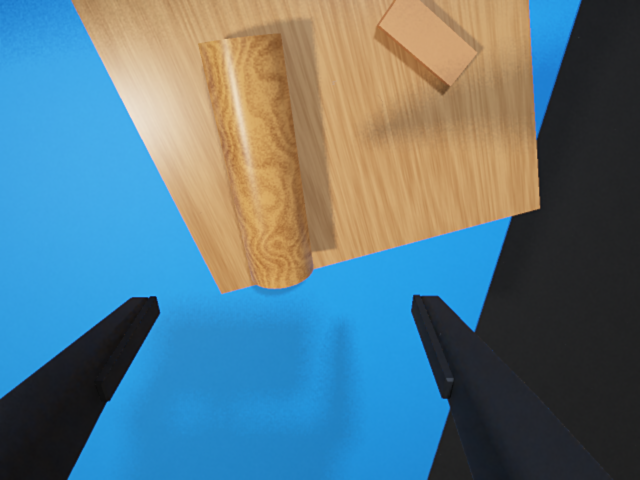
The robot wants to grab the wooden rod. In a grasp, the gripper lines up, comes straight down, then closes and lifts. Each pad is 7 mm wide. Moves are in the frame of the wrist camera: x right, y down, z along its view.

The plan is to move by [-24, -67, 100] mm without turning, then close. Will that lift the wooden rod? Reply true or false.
true

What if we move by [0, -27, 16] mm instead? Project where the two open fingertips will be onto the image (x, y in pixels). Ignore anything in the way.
[178, 222] and [400, 221]

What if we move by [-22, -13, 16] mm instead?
[115, 260] and [338, 259]

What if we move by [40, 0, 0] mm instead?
[286, 304] and [538, 302]
